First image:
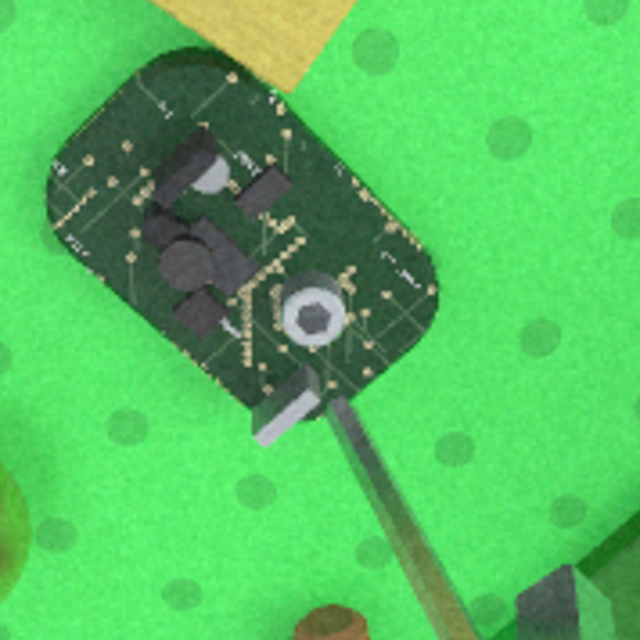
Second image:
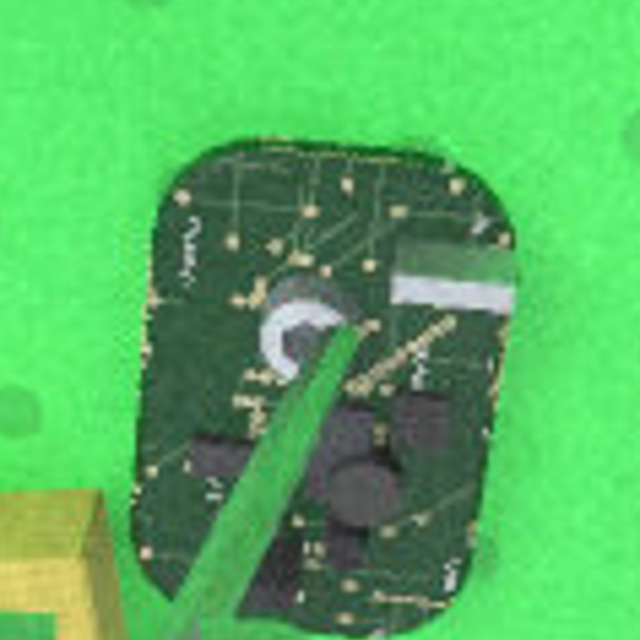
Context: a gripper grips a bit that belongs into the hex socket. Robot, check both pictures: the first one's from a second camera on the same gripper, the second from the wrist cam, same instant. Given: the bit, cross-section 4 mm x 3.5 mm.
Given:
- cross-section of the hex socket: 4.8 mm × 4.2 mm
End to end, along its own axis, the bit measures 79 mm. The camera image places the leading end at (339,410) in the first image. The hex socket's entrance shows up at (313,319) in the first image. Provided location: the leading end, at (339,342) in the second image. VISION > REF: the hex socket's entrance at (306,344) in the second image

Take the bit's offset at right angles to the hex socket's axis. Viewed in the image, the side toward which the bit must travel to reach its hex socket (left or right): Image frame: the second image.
Left
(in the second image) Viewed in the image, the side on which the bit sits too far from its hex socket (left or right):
Right
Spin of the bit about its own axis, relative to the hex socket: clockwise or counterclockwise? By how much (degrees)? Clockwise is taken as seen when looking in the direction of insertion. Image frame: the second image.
Hard to tell from this view: somewhere between 22° clockwise and 7° counterclockwise. A closer look or another angle would help.
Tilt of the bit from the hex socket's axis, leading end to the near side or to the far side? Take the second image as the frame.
far side
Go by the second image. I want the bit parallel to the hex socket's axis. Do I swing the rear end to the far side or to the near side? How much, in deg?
4° to the far side
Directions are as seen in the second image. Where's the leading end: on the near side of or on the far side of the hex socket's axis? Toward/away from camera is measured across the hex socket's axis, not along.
near side
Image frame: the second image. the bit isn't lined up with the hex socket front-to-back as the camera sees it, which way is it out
forward, toward the camera
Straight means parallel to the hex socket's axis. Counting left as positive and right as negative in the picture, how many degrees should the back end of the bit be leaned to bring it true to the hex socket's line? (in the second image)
-9°
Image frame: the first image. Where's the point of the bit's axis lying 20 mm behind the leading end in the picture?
(379,485)
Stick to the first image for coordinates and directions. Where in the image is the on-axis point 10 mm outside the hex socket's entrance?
(318,355)
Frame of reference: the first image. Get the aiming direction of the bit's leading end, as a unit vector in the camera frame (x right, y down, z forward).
[-0.27, -0.48, 0.83]
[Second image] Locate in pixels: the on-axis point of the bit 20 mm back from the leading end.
(287,444)
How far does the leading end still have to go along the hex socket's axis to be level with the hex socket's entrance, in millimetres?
11.5 mm
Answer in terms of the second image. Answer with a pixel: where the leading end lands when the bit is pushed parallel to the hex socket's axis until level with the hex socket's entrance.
(347,279)
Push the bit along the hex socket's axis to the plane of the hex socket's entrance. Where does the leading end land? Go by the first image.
(333,367)
